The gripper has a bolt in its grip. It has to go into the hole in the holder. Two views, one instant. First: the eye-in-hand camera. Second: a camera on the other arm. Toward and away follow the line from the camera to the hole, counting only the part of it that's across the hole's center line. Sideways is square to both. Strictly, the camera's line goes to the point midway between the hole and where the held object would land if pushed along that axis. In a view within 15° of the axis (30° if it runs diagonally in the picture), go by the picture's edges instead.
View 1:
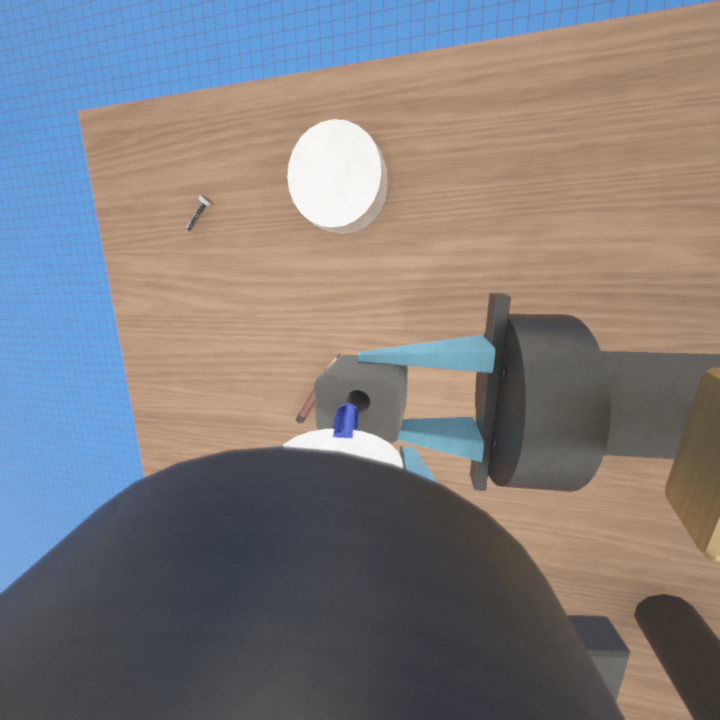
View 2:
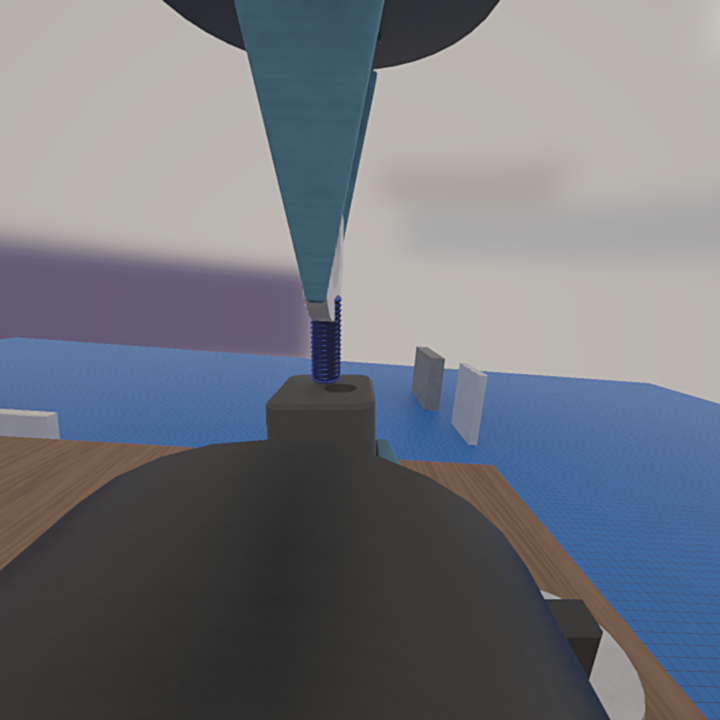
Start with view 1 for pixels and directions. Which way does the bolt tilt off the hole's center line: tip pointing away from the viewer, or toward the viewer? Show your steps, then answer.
Tip at [347, 413]
30 mm back along its center line: [341, 450]
If it were straight, that would be at [325, 451]
The difference has a component of 8.7 px toward the viewer
At about 2.36 px/mm, that's 8.7 / 2.36 = 3.7 mm
Its rear end leans asin(3.7 / 30) = 7° that way, so its tip points away from the viewer
So: away

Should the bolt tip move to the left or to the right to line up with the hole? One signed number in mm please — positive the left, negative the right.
-1.3

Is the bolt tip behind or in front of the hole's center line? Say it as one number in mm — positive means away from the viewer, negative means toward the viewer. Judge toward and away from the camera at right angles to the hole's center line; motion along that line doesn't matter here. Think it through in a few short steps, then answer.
View 1: tip at [347, 413], hole at [358, 401]
View 2: tip at [326, 377], hole at [340, 388]
Let g be the gap along the axis, d the offset away from view 1's camera, and s the offset to the right in view 1
s ≈ -1.3 mm
In view 1 it looks 6.8 mm out along the axis: 0.47 g + 0.88 d + 0.01 s = 6.8
In view 2 it looks 3.5 mm out along the axis: 0.96 g + 0.14 d - 0.23 s = 3.5
Solving: g = 2.4 mm, d = 6.5 mm
So: 6.5

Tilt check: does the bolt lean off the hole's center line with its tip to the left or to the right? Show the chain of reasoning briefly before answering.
Tip at [347, 413]
30 mm back along its center line: [341, 450]
If it were straight, that would be at [325, 451]
The difference has a component of 13.4 px to the right
At about 2.88 px/mm, that's 13.4 / 2.88 = 4.7 mm
Its rear end leans asin(4.7 / 30) = 9° that way, so its tip points to the left
So: left
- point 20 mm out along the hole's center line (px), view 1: [345, 423]
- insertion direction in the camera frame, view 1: [0.23, -0.30, 0.93]
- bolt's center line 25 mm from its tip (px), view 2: [325, 302]
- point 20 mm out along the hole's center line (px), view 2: [339, 325]
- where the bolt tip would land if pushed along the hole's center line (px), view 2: [326, 384]
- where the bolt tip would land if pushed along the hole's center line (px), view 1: [349, 411]

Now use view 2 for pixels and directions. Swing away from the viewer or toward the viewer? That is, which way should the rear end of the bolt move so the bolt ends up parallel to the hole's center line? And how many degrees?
away, 11°

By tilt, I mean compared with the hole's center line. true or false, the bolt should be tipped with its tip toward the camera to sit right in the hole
true
